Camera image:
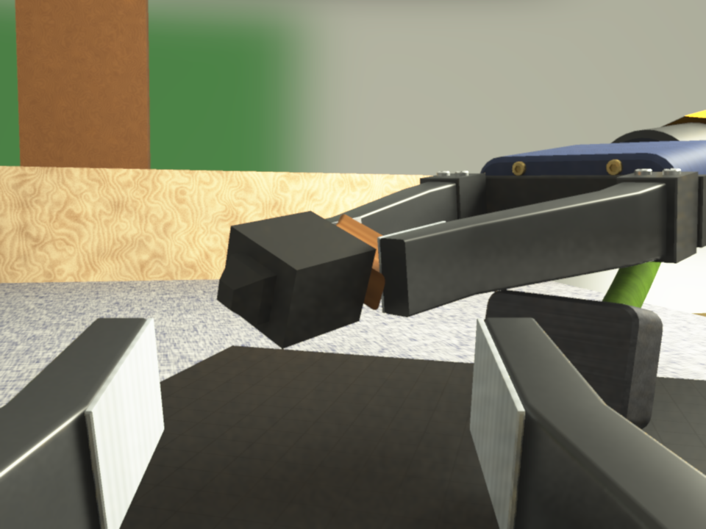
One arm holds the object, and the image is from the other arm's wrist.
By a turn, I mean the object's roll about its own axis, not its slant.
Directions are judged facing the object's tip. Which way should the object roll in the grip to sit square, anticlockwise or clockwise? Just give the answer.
anticlockwise
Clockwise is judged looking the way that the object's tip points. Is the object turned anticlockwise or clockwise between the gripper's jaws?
anticlockwise
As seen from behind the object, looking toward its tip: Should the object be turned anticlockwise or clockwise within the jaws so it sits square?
clockwise
